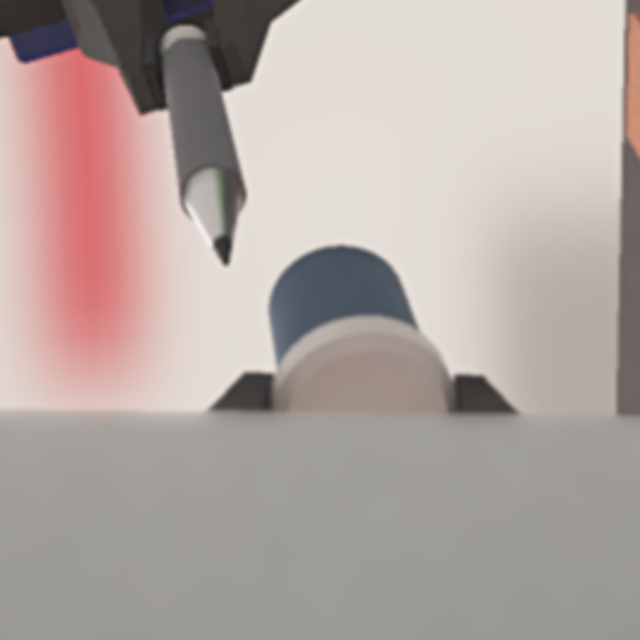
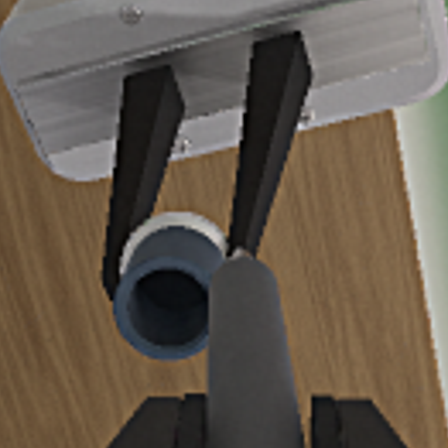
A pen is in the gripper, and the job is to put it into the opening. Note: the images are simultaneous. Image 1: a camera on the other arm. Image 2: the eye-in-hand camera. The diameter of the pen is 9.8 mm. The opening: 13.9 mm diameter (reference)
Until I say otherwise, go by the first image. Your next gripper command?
Swing the pen's tail end 2.1° to the right, pivoting on its leading end. Move the pen 13 mm to the right and 9 mm further from the camera. Then push it straight in.

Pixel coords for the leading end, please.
x=226, y=263

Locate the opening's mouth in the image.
x=336, y=305

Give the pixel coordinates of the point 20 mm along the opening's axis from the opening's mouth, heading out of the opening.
x=320, y=242

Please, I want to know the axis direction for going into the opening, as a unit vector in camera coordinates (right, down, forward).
[0.12, 0.40, -0.91]

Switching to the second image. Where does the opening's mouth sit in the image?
x=168, y=309

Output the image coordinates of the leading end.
x=240, y=249

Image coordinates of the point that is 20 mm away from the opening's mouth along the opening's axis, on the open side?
x=157, y=350

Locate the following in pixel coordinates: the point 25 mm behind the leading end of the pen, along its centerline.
x=243, y=293

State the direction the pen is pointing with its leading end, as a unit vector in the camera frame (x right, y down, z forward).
[-0.04, -0.29, 0.96]

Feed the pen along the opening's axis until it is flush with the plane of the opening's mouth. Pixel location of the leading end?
x=240, y=248

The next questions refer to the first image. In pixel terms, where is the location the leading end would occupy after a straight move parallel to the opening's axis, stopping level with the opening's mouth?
x=226, y=264
